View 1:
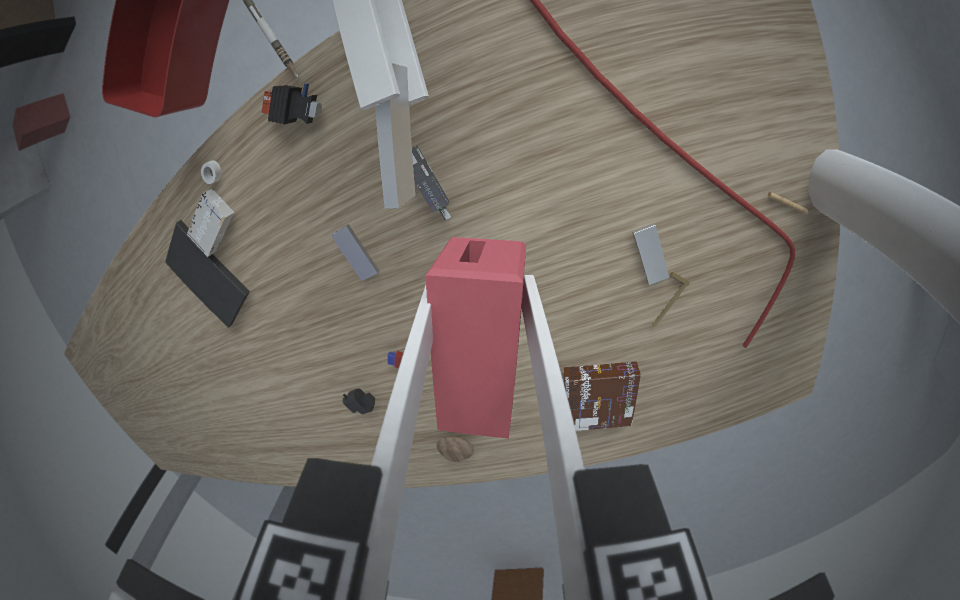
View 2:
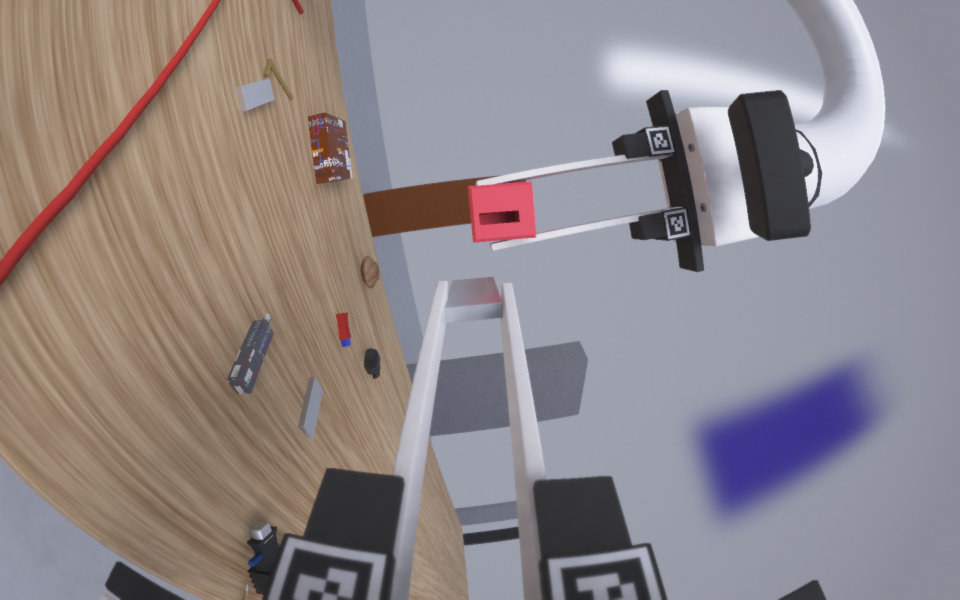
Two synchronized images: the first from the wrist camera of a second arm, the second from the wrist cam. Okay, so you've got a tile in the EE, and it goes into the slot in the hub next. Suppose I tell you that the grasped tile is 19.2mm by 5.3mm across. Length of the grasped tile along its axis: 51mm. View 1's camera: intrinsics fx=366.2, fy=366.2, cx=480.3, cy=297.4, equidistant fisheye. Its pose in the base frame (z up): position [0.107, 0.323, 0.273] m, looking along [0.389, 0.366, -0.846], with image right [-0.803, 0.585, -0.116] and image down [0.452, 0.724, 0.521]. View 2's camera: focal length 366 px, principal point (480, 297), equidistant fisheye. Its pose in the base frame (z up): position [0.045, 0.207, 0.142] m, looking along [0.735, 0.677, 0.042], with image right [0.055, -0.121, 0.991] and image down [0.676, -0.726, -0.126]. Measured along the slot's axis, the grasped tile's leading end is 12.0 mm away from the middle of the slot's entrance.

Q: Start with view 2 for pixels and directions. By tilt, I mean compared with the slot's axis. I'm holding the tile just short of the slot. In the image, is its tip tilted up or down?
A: Up
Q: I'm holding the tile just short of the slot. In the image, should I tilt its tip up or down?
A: Down
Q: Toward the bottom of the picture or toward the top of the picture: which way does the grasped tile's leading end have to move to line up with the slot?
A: up
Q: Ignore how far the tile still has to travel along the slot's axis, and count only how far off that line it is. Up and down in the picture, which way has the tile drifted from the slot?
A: Down
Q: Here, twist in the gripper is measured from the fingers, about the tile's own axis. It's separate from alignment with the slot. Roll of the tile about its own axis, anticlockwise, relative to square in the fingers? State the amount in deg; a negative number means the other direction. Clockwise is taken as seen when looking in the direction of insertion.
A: 7
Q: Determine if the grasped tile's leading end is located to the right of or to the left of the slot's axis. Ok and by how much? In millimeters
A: 12.7 mm left
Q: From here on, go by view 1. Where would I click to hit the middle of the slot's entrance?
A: (473, 250)
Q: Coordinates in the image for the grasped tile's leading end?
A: (400, 202)
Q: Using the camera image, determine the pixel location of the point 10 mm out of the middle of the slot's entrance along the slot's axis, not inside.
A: (473, 221)
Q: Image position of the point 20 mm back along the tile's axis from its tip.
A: (396, 149)
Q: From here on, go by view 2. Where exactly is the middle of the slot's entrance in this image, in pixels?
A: (499, 217)
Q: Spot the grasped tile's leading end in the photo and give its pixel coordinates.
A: (473, 283)
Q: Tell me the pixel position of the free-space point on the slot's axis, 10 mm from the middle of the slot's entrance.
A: (500, 217)
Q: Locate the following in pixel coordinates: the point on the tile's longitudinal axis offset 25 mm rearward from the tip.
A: (473, 295)
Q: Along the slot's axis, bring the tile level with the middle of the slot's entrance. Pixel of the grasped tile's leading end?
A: (473, 280)
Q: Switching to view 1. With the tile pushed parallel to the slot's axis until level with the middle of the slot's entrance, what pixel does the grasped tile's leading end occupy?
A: (402, 232)
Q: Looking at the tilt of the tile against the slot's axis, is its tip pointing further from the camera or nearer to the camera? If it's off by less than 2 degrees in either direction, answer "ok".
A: ok
